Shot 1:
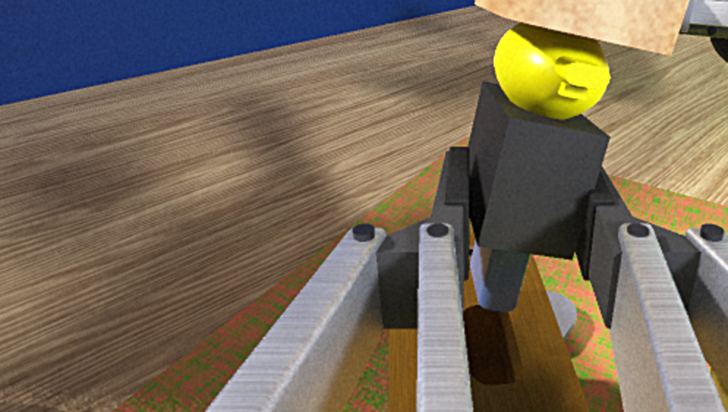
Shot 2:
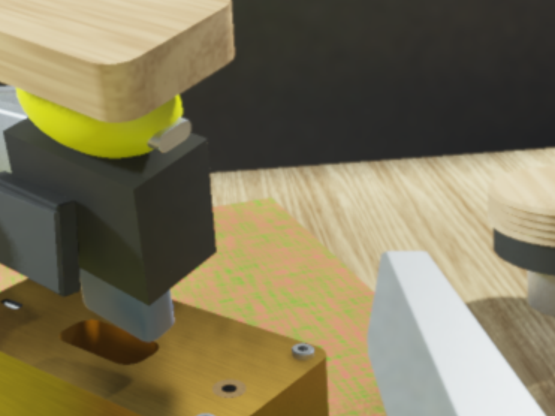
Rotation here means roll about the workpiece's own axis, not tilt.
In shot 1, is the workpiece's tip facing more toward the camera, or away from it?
Away
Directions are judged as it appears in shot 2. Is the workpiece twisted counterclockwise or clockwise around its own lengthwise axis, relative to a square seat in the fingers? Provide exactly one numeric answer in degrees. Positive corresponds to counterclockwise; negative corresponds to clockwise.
+7
